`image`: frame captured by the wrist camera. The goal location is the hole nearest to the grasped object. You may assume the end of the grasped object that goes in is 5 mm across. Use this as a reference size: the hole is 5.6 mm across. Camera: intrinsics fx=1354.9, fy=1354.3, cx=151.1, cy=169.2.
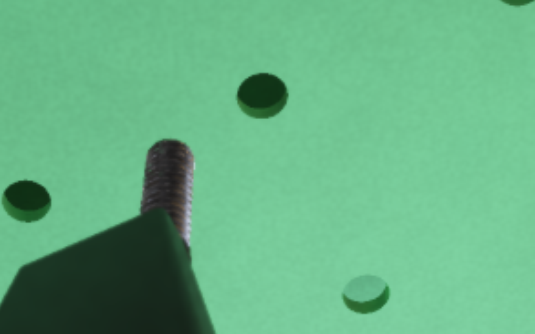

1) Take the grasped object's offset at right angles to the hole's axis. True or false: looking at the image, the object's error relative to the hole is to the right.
False
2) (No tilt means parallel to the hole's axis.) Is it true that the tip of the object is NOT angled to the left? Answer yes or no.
yes
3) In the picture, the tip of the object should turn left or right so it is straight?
left
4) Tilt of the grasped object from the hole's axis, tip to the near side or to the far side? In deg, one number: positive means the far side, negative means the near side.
-2
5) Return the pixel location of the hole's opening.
[262, 96]
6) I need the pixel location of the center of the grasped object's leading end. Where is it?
[170, 157]
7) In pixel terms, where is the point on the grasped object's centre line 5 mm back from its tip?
[168, 184]
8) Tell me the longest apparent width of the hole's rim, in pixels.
52 px
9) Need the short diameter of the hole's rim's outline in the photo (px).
46 px
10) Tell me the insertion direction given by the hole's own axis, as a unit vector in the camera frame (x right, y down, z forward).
[0.00, -0.50, 0.87]
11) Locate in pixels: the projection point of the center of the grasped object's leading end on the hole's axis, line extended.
[271, 153]
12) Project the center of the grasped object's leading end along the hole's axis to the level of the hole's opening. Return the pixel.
[168, 100]
